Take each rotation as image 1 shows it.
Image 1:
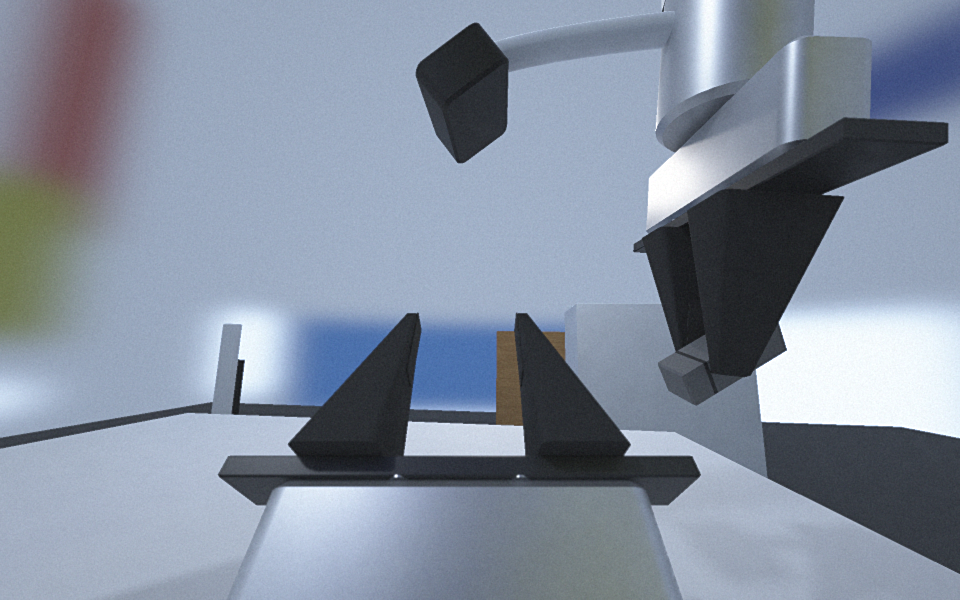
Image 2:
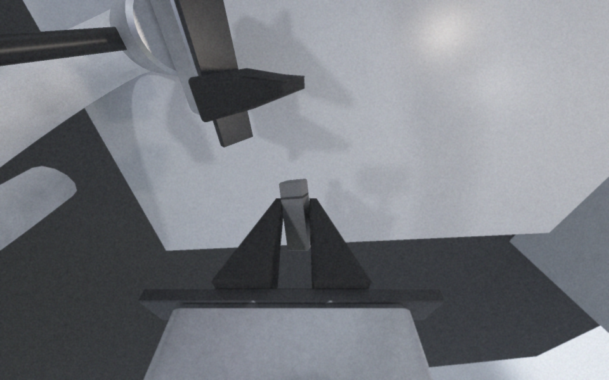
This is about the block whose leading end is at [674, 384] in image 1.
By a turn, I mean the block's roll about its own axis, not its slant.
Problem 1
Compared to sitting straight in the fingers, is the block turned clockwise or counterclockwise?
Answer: clockwise
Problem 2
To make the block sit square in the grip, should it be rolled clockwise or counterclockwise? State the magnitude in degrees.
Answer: 17° counterclockwise
